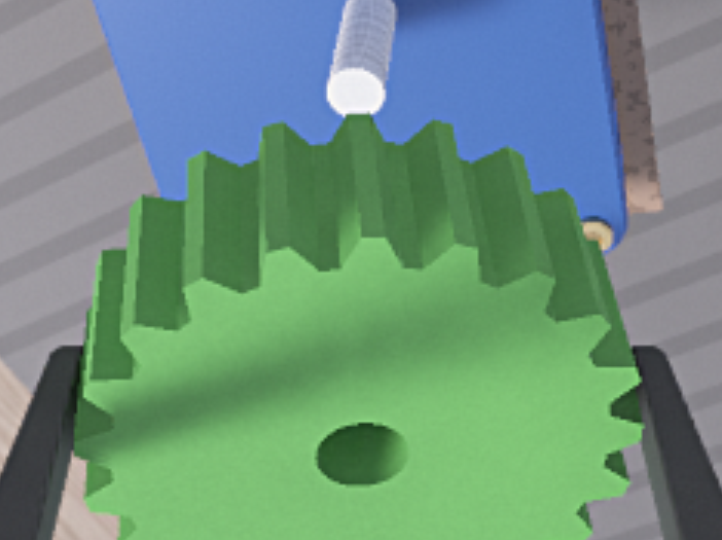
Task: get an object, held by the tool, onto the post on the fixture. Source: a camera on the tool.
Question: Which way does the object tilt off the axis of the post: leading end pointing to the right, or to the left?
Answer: left
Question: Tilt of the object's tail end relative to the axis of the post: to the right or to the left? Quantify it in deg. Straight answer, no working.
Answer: right, 10°
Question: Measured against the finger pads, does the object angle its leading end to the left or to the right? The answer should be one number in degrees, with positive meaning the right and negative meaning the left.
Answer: -4
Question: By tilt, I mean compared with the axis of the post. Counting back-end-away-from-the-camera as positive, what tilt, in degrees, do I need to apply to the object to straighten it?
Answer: -2 degrees
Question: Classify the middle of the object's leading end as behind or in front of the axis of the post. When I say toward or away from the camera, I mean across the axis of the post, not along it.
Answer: in front
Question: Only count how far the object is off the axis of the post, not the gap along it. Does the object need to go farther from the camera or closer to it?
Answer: Farther from the camera, by 2.5 mm.
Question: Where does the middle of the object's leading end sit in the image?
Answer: [350, 323]
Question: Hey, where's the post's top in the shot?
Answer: [355, 93]
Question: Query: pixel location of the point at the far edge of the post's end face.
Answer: [351, 117]
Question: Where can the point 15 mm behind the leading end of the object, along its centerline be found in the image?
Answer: [360, 436]
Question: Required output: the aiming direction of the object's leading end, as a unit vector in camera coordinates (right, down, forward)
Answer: [-0.07, -0.62, 0.78]
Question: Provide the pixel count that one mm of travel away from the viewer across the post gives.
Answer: 6.8
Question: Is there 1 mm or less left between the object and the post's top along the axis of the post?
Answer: no
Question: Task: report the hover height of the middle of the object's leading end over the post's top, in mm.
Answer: 47.3 mm
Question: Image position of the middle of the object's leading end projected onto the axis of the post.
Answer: [310, 336]
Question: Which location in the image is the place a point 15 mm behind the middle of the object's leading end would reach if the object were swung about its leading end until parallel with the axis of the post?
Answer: [333, 429]
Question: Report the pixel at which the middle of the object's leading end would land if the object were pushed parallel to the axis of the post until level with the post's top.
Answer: [387, 81]
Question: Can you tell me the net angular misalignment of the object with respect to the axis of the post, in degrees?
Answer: 10°
